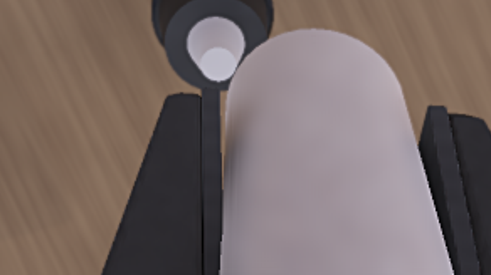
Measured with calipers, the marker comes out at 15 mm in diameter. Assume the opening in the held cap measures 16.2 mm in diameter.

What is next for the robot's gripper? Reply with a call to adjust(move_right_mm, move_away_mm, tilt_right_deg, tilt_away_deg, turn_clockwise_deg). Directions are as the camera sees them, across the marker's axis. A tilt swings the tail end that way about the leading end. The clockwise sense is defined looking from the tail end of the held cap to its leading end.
adjust(-10.1, -0.2, 4, 1, 0)
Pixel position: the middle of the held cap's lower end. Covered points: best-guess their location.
[314, 111]
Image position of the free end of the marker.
[218, 64]
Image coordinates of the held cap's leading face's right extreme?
[403, 99]
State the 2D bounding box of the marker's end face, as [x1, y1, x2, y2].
[200, 47, 235, 80]
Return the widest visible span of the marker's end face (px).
36 px
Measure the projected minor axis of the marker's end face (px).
33 px
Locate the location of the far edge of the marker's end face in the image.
[221, 80]
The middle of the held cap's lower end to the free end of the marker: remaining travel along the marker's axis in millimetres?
17.2 mm
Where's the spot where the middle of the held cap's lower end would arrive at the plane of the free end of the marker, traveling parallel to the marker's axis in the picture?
[298, 53]
